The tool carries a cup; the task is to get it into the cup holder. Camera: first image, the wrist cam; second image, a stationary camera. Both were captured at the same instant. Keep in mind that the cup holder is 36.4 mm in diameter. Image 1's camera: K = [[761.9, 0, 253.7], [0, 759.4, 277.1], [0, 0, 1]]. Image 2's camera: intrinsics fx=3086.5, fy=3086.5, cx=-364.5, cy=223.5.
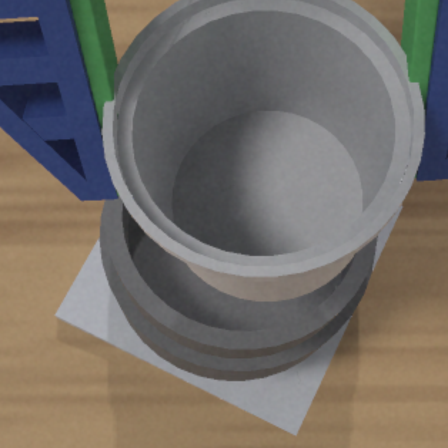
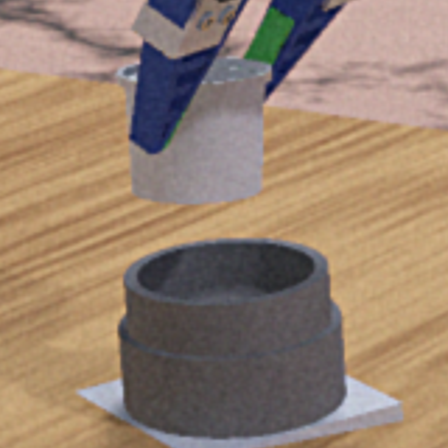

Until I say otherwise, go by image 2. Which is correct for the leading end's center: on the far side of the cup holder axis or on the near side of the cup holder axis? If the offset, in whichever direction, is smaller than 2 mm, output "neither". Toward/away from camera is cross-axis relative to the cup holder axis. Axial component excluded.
neither

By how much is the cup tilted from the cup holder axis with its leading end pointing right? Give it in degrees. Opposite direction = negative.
-3

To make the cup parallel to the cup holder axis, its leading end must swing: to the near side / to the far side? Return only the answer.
far side

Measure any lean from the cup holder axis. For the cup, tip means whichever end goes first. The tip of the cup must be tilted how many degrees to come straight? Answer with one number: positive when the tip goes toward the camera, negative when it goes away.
-5°
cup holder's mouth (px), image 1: (243, 212)
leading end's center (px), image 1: (267, 201)
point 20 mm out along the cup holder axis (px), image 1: (252, 163)
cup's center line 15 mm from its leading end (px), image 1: (264, 158)
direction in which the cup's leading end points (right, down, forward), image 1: [0.03, 0.22, 0.98]
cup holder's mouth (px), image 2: (225, 270)
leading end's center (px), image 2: (196, 189)
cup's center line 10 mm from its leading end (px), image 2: (195, 142)
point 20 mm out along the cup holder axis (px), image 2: (218, 178)
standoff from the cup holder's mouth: 17.7 mm
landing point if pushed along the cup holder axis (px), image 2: (202, 271)
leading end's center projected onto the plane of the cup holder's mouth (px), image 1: (256, 239)
